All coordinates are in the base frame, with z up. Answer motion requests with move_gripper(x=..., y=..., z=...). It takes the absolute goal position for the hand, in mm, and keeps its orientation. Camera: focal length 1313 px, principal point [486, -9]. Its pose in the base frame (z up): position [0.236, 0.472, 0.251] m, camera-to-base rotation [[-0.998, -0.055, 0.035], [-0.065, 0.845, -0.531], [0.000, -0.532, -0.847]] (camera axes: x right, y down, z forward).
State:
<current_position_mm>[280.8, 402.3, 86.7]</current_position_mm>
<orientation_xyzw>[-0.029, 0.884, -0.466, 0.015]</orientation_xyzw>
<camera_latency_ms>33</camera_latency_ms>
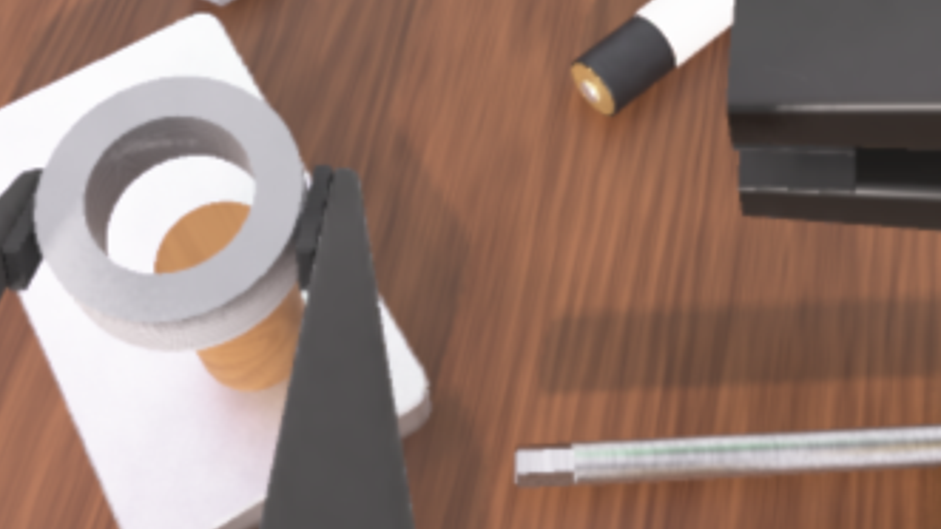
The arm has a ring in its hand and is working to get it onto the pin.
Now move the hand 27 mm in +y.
move_gripper(x=280.8, y=429.3, z=86.7)
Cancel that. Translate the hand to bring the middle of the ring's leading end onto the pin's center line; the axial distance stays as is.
move_gripper(x=283.5, y=394.8, z=86.7)
